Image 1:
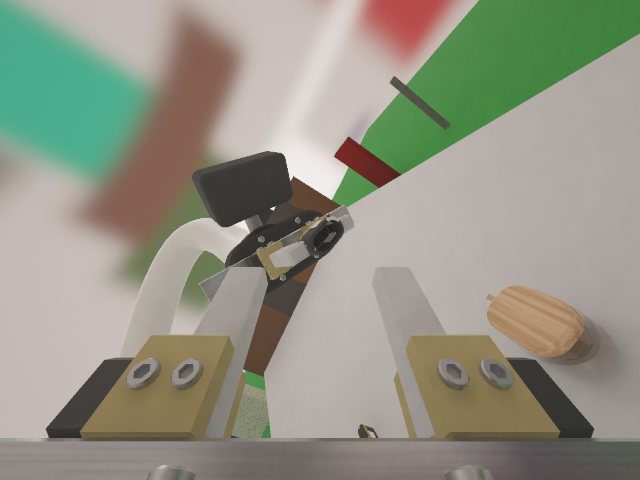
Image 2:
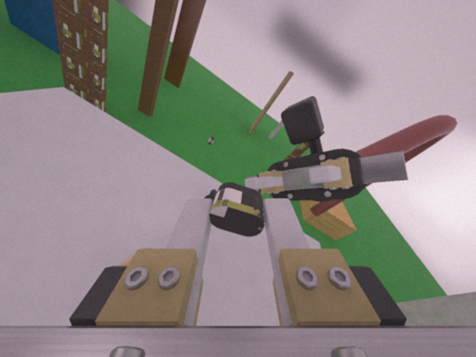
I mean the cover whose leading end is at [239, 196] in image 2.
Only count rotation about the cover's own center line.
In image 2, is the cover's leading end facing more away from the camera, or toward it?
Away

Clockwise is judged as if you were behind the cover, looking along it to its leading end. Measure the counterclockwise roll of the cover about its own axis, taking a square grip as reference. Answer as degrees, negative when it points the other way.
-18

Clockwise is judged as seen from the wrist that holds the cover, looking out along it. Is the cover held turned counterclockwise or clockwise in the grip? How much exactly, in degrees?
18 deg clockwise

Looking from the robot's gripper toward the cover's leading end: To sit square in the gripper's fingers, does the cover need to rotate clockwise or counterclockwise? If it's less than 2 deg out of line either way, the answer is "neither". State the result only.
Counterclockwise

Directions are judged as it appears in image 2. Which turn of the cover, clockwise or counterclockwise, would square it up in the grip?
Counterclockwise
